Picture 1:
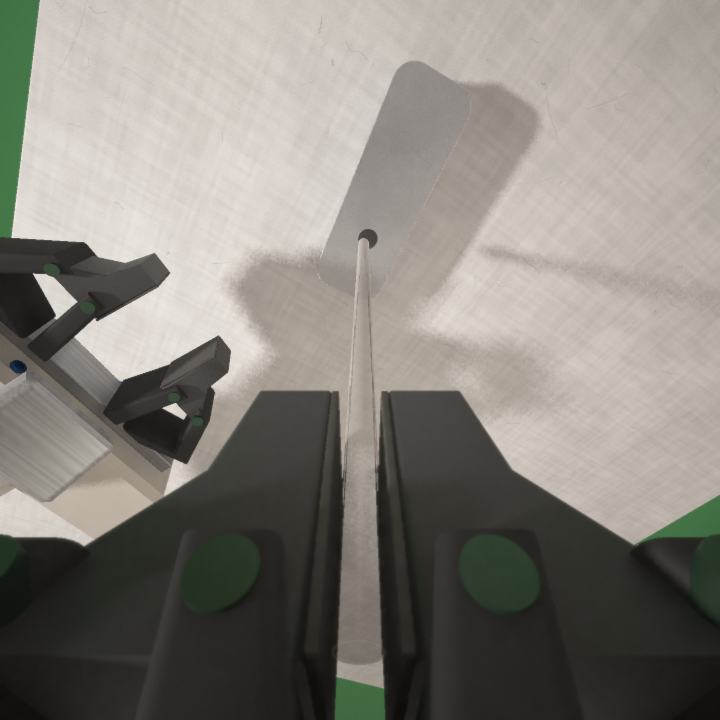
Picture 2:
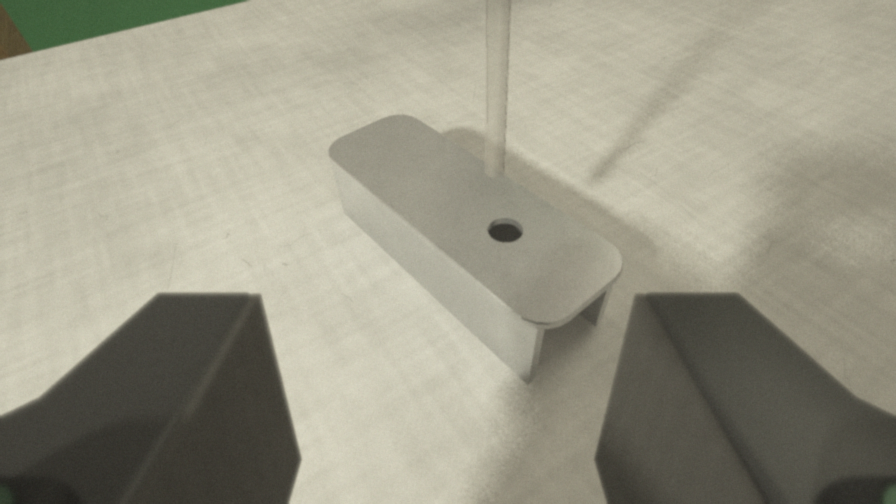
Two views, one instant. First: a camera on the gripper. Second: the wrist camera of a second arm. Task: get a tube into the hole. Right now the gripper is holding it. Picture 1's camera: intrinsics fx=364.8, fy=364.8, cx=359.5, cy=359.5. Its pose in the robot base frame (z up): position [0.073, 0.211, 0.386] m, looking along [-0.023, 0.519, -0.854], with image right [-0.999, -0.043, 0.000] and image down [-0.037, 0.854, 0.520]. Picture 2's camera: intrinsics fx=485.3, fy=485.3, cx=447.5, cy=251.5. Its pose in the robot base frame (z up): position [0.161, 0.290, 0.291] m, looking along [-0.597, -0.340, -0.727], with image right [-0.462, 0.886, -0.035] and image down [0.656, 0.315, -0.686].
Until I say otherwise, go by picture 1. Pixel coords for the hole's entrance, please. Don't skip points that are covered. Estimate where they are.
(368, 239)
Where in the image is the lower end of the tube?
(363, 243)
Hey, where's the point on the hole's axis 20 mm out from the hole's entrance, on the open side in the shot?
(368, 249)
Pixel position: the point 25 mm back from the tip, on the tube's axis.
(363, 257)
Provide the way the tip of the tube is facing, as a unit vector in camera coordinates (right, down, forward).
[0.01, -0.51, 0.86]
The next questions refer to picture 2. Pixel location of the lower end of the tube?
(495, 171)
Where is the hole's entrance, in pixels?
(505, 230)
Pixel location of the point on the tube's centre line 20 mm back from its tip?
(496, 98)
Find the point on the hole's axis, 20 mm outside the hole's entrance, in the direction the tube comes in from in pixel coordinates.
(509, 173)
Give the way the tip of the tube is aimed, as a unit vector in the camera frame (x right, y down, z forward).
[0.05, 0.68, 0.73]
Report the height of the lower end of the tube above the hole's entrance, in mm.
21.4
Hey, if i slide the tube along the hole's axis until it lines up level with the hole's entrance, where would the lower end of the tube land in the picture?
(492, 232)
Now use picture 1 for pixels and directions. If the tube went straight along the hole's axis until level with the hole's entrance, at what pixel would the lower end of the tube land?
(363, 233)
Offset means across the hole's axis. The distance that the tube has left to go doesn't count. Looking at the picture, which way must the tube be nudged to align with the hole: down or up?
Down
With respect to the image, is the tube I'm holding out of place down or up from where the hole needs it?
up
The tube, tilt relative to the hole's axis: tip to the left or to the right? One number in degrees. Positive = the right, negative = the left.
1
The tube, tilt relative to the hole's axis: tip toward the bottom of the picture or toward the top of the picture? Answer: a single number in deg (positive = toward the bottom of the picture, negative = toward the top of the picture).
1
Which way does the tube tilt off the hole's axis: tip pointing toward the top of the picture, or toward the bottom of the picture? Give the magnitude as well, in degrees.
1 degree down
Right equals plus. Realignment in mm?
2.4 mm
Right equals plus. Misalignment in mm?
-2.4 mm
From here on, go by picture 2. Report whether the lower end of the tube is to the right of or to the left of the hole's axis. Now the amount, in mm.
3.6 mm left
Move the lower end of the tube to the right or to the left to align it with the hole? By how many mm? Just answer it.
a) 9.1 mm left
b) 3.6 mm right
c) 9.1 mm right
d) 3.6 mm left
b
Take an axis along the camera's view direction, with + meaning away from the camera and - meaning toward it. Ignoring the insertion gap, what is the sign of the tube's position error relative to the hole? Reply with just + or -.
-
